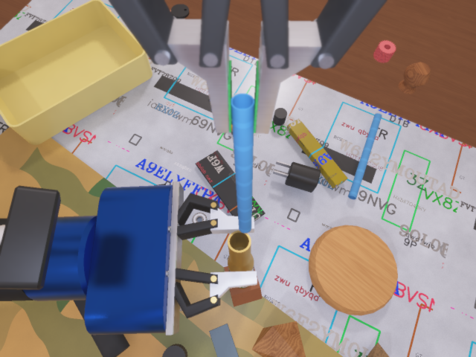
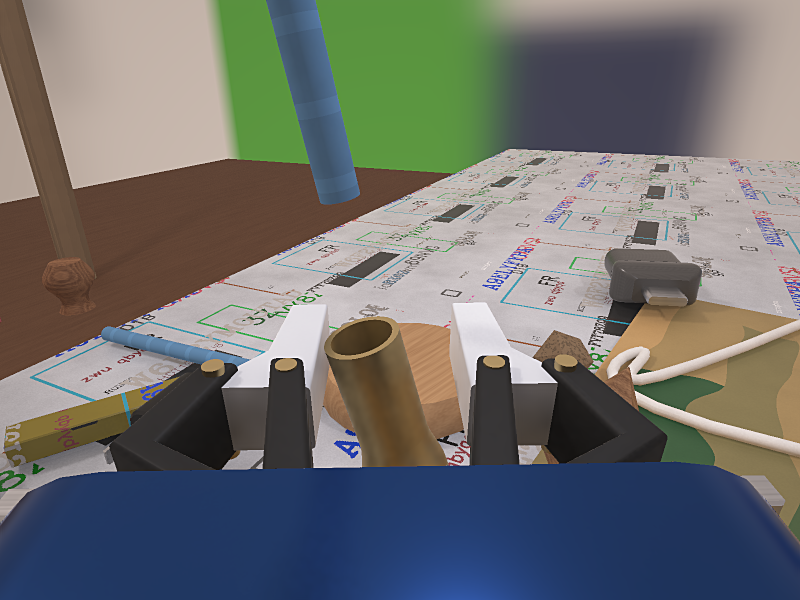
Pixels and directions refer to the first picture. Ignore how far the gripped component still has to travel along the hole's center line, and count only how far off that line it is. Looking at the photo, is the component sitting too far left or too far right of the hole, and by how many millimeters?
Too far right, 5 mm

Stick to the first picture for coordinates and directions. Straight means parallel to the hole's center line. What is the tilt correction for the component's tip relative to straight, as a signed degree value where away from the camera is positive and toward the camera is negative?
-3°

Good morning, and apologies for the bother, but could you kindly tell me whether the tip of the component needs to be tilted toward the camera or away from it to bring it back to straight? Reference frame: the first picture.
Toward

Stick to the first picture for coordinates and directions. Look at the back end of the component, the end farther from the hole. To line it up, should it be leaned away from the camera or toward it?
Away

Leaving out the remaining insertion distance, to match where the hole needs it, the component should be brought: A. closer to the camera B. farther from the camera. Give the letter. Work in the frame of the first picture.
B

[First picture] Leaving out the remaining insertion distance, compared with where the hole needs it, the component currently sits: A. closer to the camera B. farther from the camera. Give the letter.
A
